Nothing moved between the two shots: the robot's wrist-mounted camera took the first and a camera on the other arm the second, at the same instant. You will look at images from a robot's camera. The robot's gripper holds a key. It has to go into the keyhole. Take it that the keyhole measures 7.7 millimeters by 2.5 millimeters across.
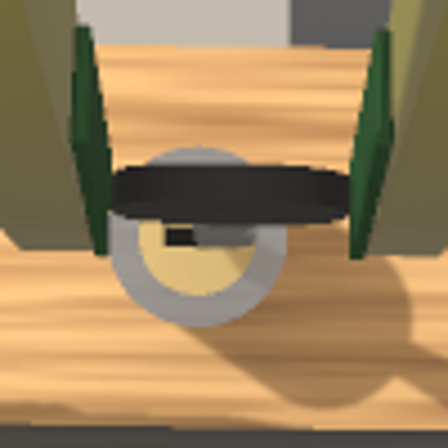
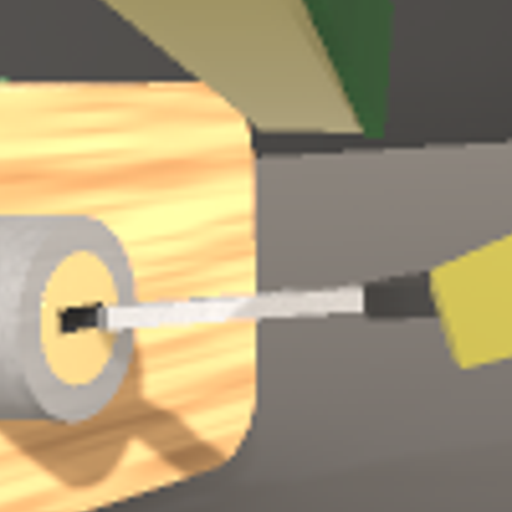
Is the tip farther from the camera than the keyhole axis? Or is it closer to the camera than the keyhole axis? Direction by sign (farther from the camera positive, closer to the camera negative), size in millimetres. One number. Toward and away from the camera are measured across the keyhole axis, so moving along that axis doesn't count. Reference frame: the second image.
4

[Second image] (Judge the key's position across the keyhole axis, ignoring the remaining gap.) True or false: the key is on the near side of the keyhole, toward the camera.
False

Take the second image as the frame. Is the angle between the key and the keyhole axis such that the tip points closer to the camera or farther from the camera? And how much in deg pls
farther, 1°

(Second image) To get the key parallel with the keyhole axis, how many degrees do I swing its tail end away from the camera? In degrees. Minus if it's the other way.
1

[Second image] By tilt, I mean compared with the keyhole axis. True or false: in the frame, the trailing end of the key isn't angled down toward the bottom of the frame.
True

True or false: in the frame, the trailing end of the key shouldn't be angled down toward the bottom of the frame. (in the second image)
False
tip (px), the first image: (229, 239)
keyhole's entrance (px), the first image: (197, 236)
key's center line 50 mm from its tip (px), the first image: (230, 186)
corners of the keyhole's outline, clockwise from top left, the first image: (163, 225), (231, 226), (231, 248), (163, 247)
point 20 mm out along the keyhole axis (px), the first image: (193, 235)
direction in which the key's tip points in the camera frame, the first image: [0.00, 0.13, 0.99]
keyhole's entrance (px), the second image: (80, 318)
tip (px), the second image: (103, 317)
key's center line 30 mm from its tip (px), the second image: (364, 296)
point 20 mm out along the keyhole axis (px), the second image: (254, 322)
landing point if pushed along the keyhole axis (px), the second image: (101, 317)
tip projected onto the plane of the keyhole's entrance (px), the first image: (229, 239)
